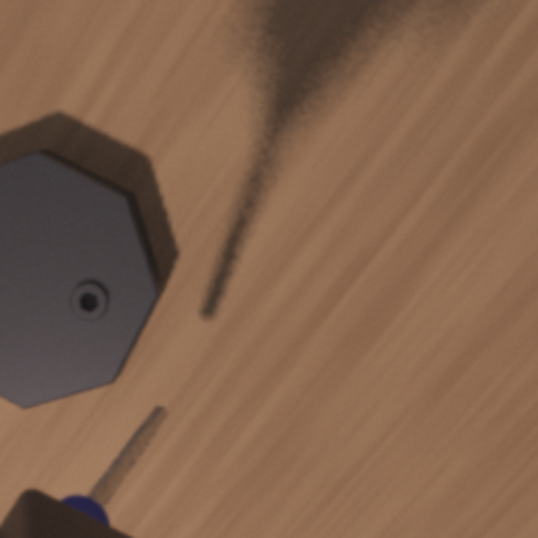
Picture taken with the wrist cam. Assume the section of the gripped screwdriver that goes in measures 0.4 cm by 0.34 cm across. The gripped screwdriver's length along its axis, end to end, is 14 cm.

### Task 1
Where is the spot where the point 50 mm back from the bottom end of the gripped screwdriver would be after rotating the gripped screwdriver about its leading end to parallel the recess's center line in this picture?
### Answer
[122, 477]
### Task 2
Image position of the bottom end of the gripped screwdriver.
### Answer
[160, 413]
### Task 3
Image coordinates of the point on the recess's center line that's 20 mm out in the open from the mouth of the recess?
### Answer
[70, 315]
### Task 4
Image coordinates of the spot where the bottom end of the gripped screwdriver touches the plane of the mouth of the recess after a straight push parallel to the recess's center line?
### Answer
[167, 401]
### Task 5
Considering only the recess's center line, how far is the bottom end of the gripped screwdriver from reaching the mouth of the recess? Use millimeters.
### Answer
Unclear when looking along the axis: about 0 to 23 mm. A side view would settle it.
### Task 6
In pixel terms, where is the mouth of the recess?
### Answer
[88, 302]
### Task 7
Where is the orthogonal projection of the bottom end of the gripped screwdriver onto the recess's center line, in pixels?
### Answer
[77, 309]
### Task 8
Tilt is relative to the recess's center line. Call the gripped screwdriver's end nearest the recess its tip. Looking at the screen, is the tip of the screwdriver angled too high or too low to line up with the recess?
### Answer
Too high
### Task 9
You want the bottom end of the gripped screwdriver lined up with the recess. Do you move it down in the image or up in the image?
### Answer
up
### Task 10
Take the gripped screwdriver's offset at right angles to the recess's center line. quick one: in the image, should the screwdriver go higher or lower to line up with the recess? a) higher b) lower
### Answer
a
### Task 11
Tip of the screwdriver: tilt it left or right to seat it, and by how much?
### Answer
Left by 5°
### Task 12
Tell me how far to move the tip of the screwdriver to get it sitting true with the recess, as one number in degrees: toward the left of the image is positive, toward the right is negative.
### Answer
5°
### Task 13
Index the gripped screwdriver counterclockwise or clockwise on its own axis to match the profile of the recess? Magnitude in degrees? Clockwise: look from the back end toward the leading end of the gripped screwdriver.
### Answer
Unclear from this view: somewhere between 28° clockwise and 1° clockwise. I'd look again from closer, or from another side.
